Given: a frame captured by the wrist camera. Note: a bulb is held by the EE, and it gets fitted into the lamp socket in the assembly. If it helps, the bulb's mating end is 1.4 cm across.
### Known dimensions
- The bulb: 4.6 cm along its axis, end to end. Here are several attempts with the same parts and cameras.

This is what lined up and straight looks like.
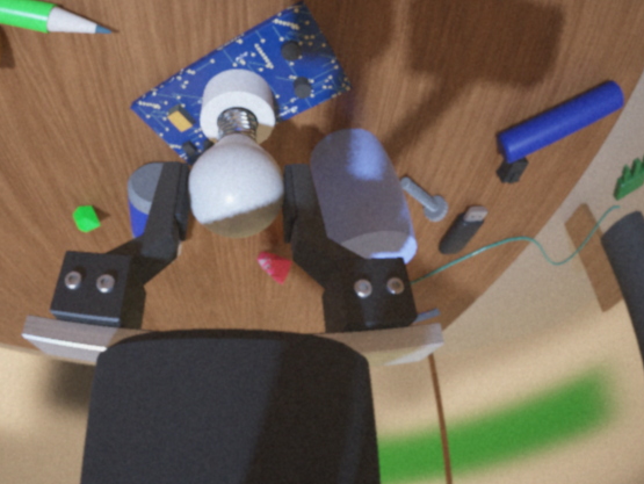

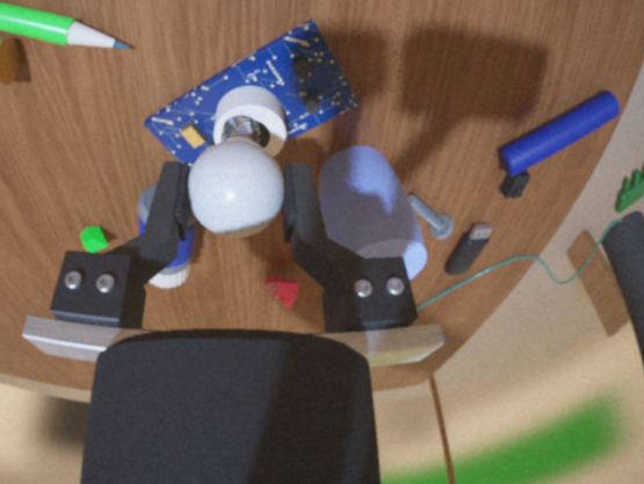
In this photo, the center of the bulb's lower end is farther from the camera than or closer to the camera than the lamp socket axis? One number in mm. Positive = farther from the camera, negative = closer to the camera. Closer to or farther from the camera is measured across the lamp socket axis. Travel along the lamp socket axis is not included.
-3

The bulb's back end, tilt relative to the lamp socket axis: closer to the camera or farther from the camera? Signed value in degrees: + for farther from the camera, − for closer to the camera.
0

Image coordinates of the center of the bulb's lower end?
(240, 129)

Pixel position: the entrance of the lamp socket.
(250, 136)

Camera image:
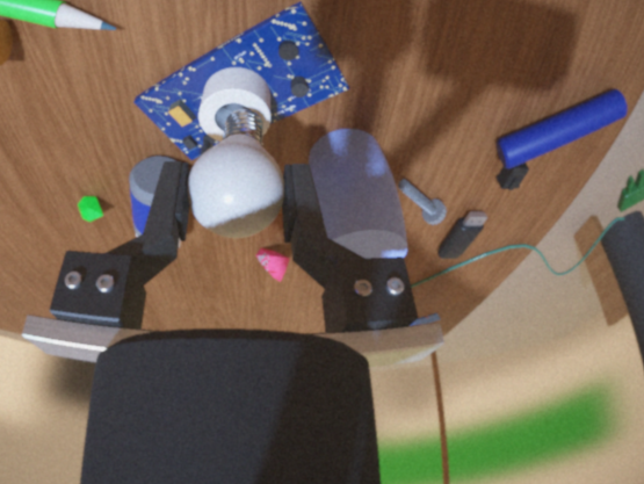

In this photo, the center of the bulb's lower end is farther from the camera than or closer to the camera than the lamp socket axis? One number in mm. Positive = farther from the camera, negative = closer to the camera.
-2

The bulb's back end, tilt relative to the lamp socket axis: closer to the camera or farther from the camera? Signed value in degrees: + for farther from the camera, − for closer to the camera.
0

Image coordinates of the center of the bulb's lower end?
(244, 123)

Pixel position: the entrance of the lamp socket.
(234, 119)

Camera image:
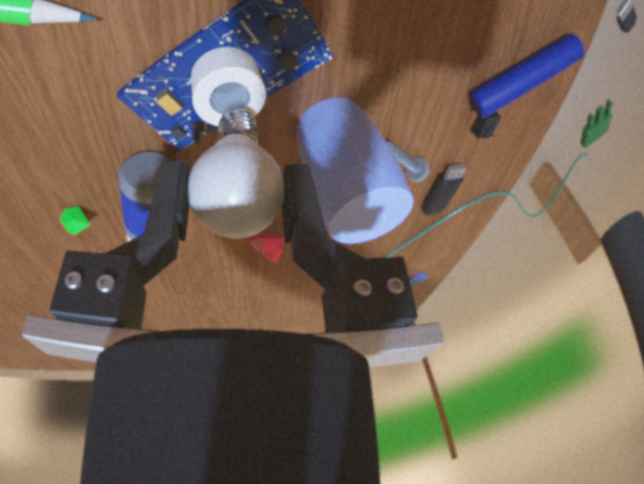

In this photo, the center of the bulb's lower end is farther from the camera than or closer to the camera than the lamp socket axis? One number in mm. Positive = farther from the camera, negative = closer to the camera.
6

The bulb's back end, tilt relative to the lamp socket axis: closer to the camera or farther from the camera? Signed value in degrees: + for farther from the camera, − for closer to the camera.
-2

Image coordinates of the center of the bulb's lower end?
(237, 123)

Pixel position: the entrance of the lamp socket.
(229, 99)

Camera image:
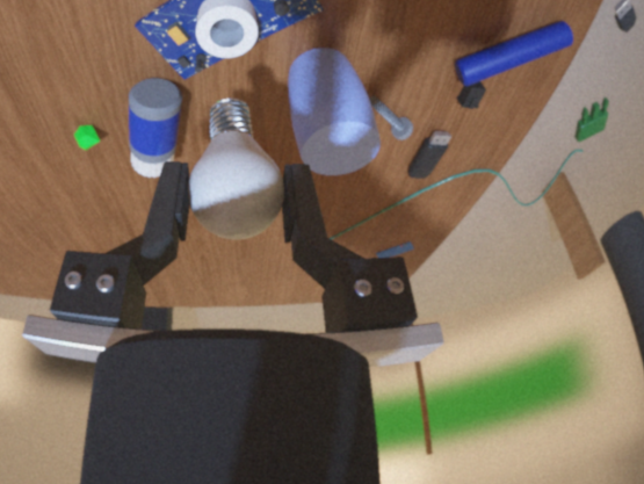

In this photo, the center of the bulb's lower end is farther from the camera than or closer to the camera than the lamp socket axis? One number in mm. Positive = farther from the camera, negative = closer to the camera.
3

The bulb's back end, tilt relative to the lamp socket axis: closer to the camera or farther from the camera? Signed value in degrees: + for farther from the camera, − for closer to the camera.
8

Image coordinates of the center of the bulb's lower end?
(229, 110)

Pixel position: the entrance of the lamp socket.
(226, 33)

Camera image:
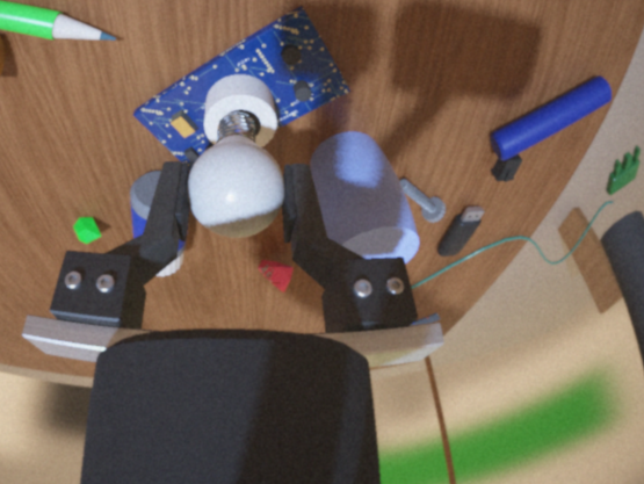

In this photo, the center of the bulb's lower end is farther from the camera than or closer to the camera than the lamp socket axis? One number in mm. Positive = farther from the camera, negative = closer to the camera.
-1

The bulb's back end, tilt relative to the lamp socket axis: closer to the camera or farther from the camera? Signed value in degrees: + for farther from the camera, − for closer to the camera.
-1

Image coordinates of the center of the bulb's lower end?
(236, 126)

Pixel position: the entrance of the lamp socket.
(240, 126)

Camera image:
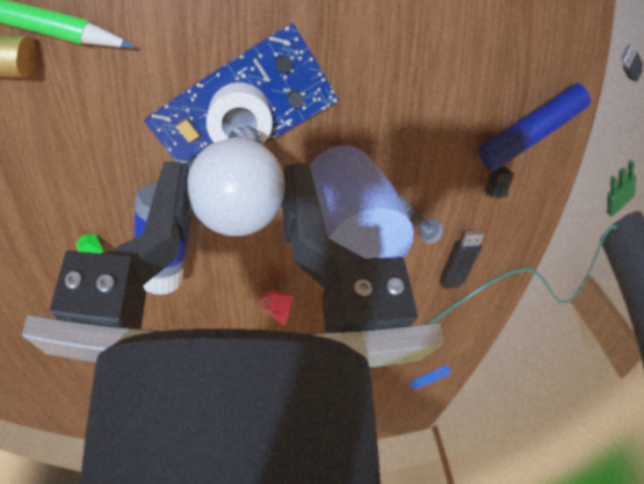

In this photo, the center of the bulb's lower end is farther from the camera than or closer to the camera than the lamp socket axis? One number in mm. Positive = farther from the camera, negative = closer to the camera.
0

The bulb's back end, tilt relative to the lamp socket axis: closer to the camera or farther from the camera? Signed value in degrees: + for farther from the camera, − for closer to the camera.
1

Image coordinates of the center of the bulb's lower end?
(245, 141)

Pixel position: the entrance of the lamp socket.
(239, 124)

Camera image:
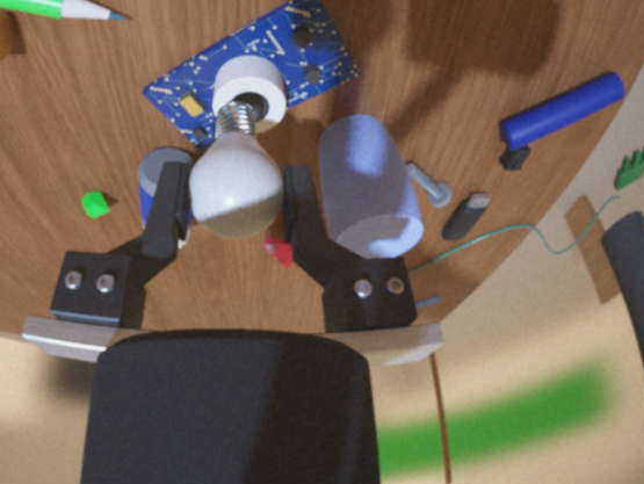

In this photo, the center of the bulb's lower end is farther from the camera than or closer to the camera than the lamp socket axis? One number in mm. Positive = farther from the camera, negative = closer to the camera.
-2

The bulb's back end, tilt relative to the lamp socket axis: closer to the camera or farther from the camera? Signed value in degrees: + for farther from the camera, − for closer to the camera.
7

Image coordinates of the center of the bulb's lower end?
(235, 114)

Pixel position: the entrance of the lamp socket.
(249, 107)
